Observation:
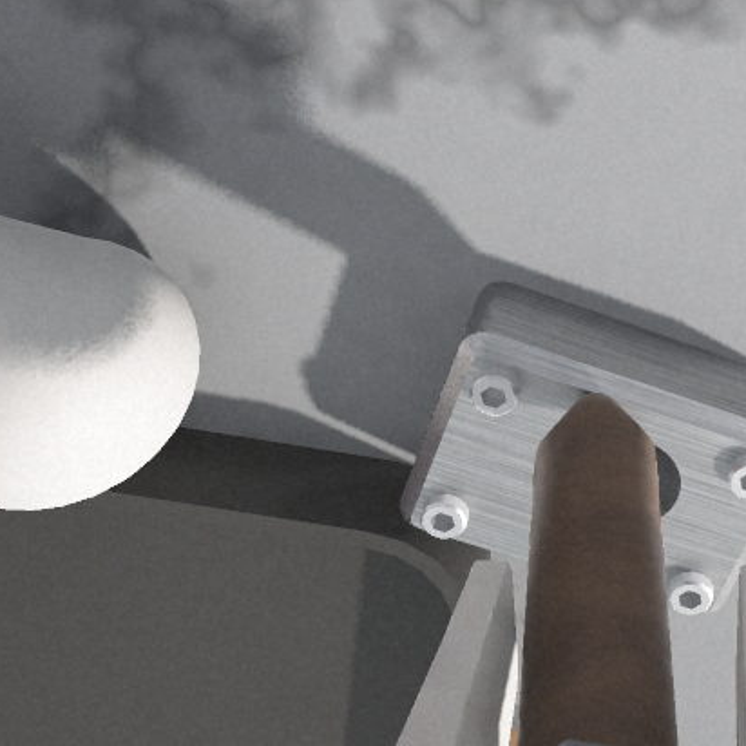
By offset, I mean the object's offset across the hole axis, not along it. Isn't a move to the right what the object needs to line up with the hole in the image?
Yes

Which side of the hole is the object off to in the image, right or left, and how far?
Left, 4 mm

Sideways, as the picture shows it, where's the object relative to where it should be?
Too far left

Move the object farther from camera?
Yes

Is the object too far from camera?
No

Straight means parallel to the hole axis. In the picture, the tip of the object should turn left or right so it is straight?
right

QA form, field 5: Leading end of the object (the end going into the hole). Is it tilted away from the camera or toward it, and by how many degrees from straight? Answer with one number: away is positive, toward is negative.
-2°

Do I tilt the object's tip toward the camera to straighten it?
No.
